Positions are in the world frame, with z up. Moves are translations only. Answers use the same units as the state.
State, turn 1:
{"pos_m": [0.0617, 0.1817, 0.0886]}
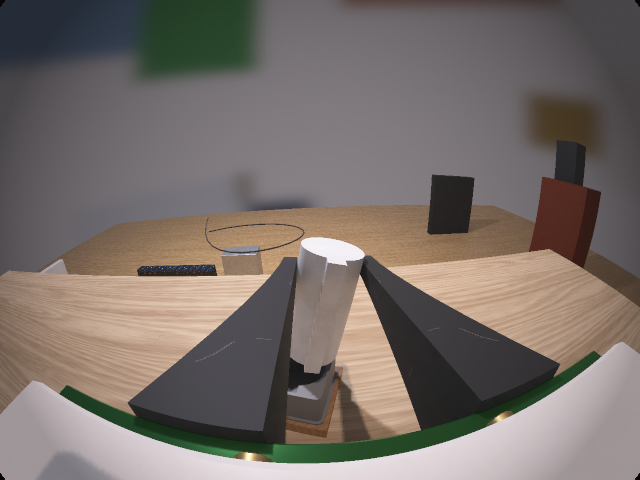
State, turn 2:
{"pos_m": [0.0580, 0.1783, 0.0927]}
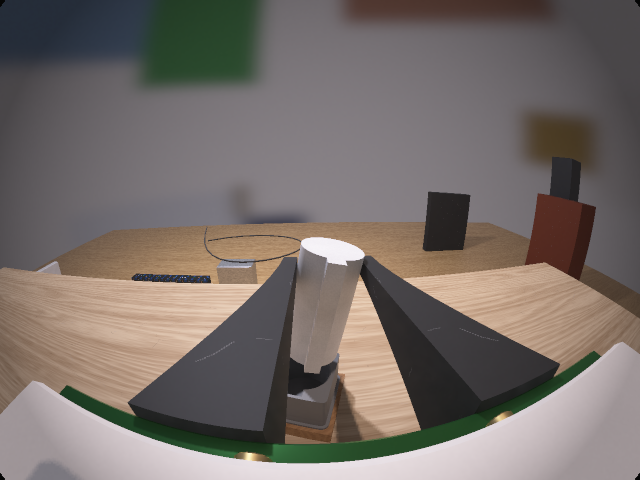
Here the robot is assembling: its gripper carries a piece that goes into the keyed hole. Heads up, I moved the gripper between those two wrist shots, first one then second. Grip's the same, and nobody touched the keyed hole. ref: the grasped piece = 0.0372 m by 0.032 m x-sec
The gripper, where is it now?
[0.0580, 0.1783, 0.0927]
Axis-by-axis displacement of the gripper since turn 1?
[-0.0037, -0.0034, 0.0041]
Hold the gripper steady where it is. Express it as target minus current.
[0.0000, 0.0000, 0.0000]
